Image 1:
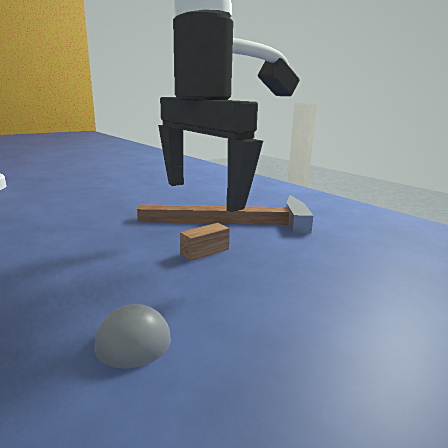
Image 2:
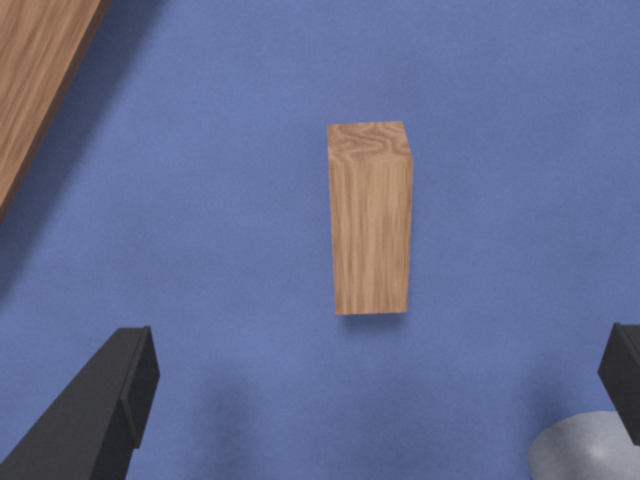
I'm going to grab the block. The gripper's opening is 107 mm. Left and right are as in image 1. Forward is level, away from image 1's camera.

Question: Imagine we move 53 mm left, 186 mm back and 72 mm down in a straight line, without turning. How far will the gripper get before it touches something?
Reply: About 190 mm
